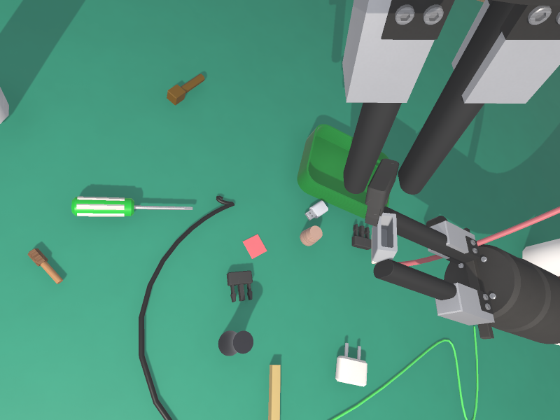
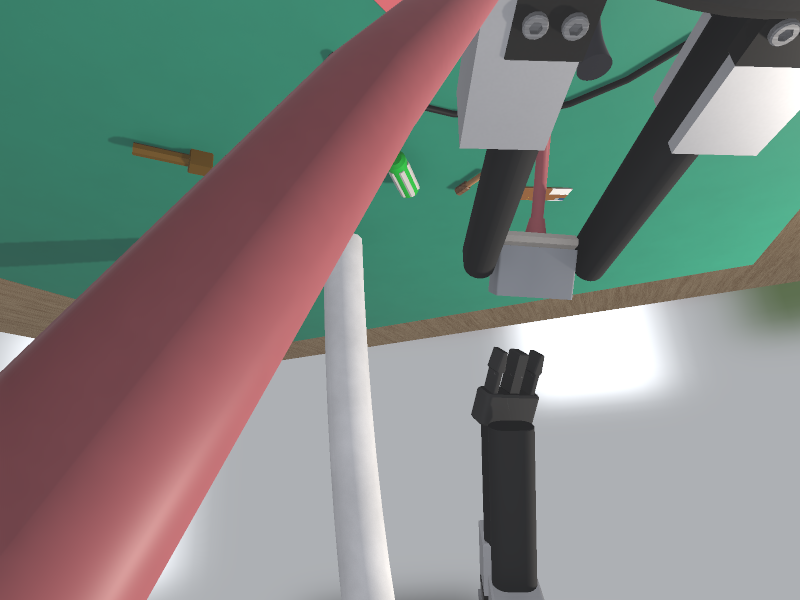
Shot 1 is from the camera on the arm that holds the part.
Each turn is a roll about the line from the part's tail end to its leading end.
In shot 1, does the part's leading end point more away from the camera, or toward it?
away
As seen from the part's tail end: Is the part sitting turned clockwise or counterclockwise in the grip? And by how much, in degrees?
clockwise, 28°
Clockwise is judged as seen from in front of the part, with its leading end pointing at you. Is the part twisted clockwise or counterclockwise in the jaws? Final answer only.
counterclockwise
